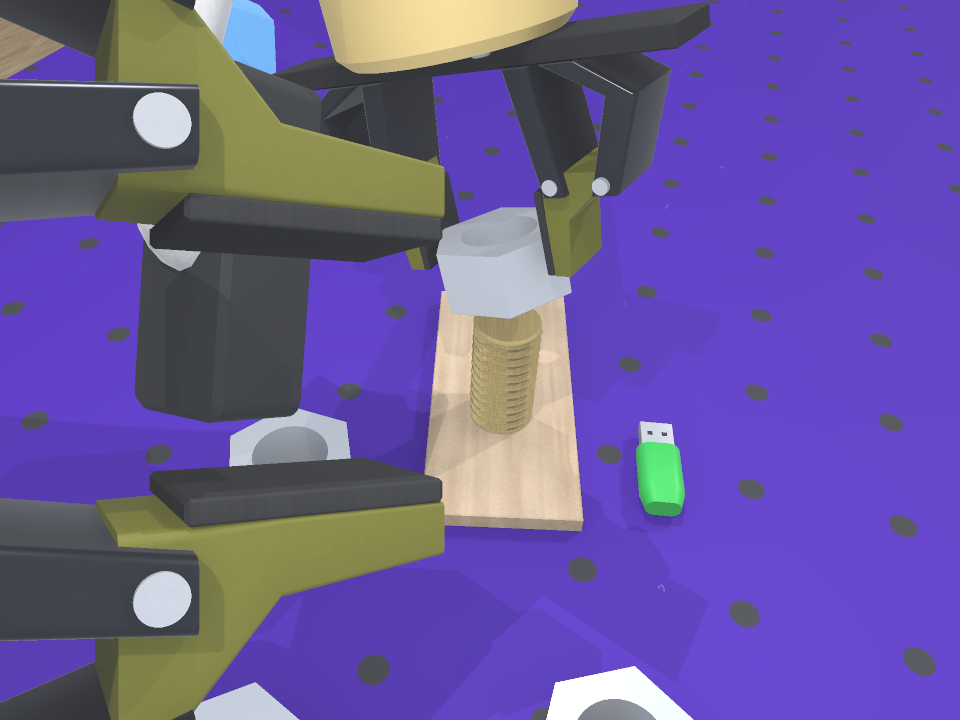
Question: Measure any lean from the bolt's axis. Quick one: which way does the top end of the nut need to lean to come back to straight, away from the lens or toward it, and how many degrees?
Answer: Toward the lens, 12.8°
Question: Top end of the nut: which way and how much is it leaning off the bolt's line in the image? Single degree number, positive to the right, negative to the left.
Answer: -15.3°
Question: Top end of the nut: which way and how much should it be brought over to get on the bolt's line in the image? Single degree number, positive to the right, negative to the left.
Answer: 15.3°
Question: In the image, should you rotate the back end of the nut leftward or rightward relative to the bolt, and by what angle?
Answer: Rightward, 15.3°
